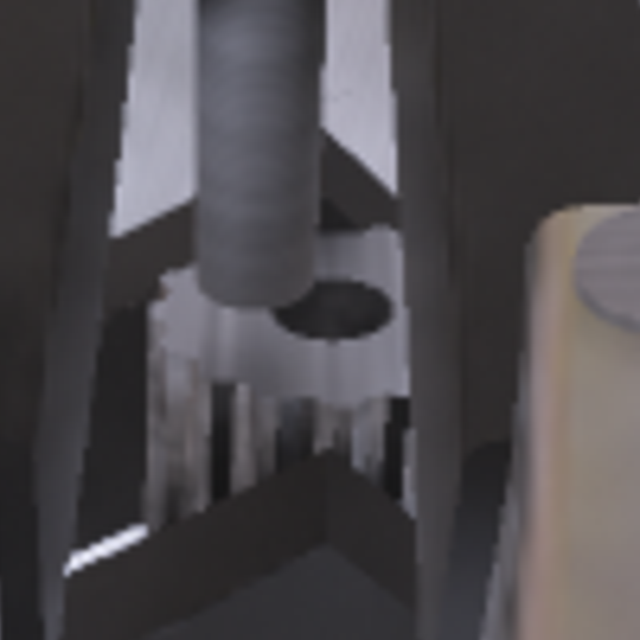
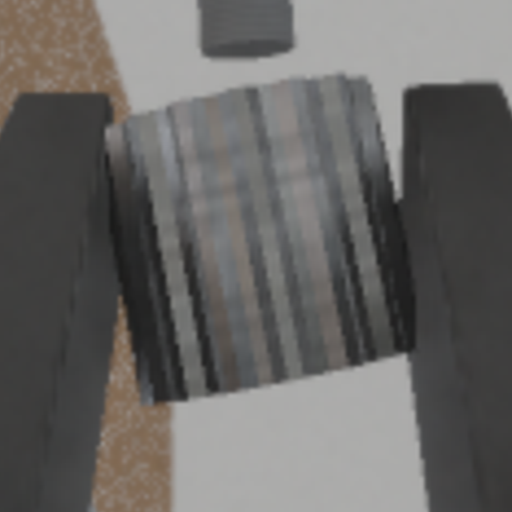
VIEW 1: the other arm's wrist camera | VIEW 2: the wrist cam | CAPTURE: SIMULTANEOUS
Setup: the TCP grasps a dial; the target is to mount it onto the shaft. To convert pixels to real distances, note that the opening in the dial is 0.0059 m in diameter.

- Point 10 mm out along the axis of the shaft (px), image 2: x=258, y=220
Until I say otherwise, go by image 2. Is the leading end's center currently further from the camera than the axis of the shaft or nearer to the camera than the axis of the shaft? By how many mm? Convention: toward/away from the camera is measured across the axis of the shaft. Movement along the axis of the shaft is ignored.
Further, 4 mm
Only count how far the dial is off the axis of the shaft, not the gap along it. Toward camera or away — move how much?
4 mm toward the camera.
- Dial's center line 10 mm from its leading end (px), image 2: x=265, y=273
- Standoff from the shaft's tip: 3 mm
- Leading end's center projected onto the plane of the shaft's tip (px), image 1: x=335, y=259
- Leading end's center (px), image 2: x=233, y=113
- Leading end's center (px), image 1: x=332, y=308
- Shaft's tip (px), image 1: x=254, y=274
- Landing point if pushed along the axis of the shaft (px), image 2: x=230, y=63
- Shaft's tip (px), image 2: x=247, y=50
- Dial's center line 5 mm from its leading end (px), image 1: x=327, y=393
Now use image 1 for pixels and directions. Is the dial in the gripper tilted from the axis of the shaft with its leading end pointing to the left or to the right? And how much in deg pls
0°
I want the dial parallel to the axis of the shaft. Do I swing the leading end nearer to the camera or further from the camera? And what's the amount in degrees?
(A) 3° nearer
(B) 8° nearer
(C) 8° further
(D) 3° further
B
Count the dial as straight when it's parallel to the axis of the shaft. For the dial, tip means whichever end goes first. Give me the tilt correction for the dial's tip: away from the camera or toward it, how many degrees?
Toward the camera, 8°
